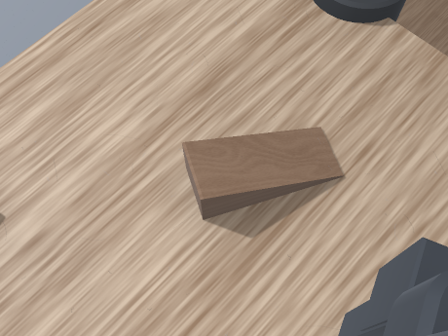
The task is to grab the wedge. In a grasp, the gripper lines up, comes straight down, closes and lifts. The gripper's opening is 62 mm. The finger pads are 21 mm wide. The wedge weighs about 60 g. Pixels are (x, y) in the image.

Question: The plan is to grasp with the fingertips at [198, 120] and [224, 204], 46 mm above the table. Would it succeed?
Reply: No.
